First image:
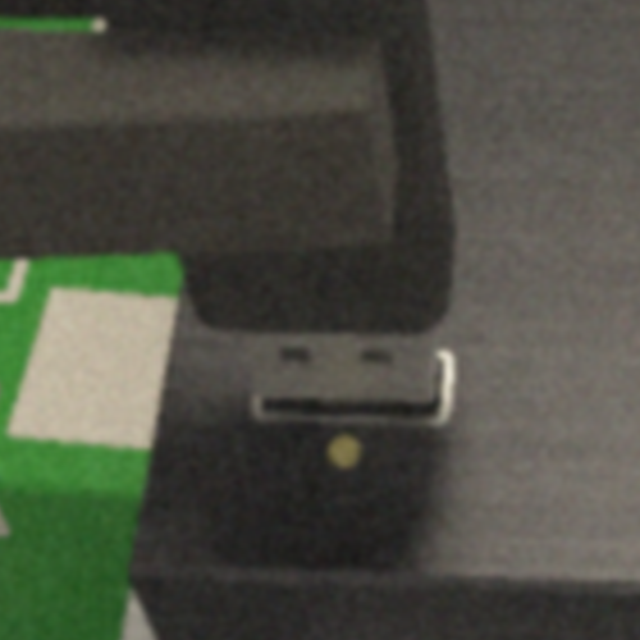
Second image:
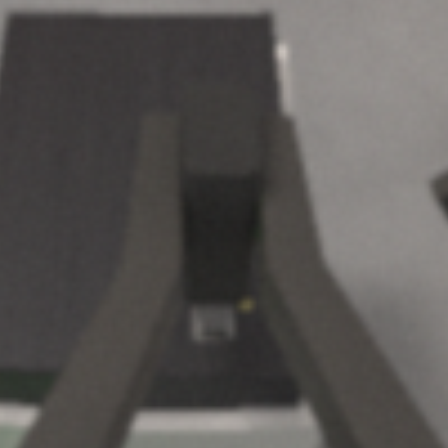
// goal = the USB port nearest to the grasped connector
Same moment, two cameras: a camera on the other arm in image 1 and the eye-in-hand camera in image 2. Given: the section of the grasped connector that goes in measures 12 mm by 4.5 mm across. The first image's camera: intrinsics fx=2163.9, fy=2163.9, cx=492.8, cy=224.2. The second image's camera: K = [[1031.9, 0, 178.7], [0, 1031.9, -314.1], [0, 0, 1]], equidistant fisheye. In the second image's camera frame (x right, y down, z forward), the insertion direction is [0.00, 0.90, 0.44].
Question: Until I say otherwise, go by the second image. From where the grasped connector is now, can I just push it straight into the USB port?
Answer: Yes. It's lined up and straight, so push it straight in.
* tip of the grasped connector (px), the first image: [349, 372]
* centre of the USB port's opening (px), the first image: [353, 385]
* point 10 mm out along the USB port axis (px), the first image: [335, 303]
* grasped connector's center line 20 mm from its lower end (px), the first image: [310, 195]
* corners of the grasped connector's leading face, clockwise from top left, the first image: [265, 342], [440, 346], [435, 403], [256, 399]
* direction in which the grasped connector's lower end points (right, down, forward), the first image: [0.06, 0.58, 0.81]
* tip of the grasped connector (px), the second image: [212, 301]
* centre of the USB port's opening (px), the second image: [213, 305]
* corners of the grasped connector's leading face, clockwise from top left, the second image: [198, 271], [226, 271], [228, 332], [199, 333]
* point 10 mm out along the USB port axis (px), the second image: [214, 275]
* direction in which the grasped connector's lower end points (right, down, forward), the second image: [0.00, 0.90, 0.44]
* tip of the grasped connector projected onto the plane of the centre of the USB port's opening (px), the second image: [212, 306]
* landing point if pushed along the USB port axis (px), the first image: [351, 384]
